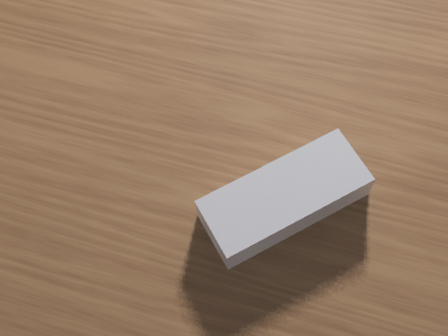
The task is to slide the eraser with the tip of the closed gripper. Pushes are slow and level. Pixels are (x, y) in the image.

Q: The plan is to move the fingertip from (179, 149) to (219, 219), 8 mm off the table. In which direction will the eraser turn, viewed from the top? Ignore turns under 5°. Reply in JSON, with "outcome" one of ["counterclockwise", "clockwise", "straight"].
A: {"outcome": "counterclockwise"}
